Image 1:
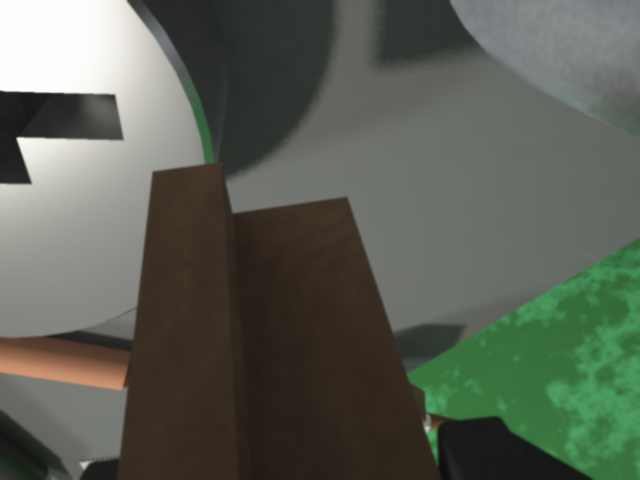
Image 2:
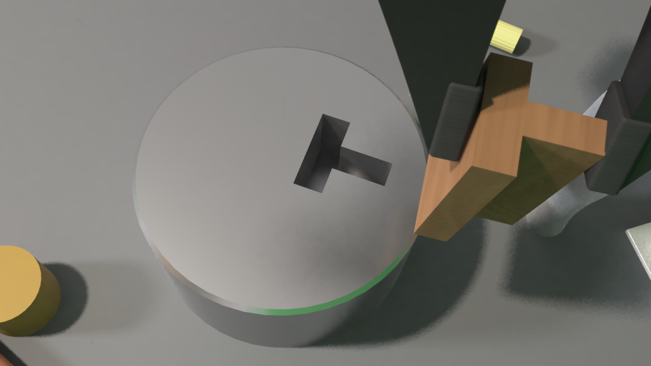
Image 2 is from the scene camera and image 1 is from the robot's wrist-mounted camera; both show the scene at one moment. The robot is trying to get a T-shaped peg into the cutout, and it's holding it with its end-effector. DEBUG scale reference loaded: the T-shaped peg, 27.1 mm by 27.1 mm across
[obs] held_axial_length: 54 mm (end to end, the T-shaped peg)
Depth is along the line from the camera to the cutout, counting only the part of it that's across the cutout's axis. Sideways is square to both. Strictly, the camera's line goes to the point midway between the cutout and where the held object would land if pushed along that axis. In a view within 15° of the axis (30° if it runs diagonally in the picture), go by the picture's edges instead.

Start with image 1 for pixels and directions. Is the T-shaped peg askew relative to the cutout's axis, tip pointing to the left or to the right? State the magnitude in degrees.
6.4° left
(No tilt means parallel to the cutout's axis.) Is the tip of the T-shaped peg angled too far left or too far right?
Too far left
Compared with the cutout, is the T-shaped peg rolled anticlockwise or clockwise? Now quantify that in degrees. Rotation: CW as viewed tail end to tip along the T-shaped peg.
7.4° anticlockwise
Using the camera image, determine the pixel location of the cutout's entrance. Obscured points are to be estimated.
(34,115)
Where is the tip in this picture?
(263,229)
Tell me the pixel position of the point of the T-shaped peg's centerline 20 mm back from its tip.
(277,332)
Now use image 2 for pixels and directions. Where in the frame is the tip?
(468,200)
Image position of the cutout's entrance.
(348,161)
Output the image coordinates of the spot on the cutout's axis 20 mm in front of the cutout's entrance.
(352,130)
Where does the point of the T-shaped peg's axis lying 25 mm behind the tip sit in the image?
(497,170)
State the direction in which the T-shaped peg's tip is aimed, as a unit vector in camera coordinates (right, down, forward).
[-0.09, 0.31, 0.95]
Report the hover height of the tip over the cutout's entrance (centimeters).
1.9
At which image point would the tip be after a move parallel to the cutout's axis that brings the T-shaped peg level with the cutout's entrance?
(454,224)
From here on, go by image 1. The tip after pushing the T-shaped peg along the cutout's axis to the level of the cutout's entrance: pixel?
(263,166)
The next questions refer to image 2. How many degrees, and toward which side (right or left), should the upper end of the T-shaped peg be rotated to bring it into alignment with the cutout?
5.1° to the left
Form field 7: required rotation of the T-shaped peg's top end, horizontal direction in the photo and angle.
Left, 5.1°
